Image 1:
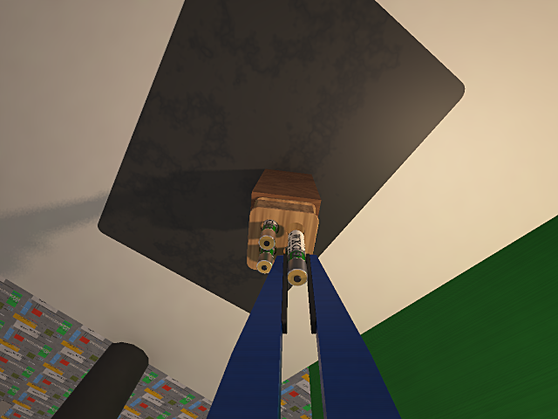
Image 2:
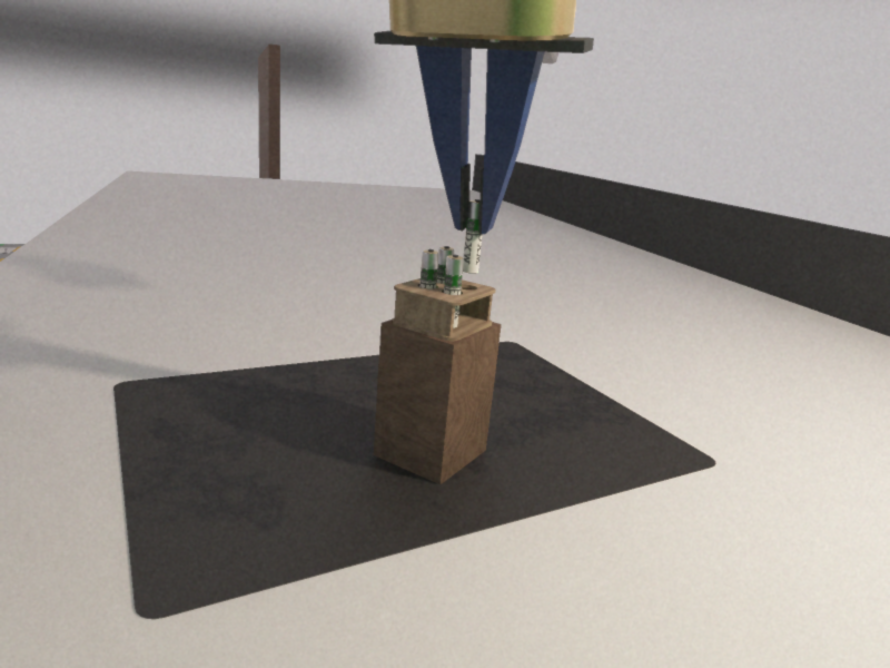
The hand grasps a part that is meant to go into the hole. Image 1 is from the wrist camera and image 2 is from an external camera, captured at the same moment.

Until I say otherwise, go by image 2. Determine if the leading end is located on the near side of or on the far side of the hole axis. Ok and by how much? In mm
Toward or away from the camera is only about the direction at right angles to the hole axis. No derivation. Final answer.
Far side, 0.5 mm
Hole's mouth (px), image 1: (295, 230)
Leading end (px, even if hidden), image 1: (295, 236)
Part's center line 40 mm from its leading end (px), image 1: (297, 273)
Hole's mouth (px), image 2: (467, 287)
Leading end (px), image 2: (469, 271)
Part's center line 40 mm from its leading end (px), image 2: (476, 208)
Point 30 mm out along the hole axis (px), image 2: (472, 240)
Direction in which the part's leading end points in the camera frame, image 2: [-0.09, 0.94, 0.32]
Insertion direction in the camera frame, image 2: [-0.09, 0.94, 0.32]
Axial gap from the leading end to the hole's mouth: 10.3 mm
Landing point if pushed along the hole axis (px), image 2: (468, 287)
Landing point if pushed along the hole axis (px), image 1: (295, 230)
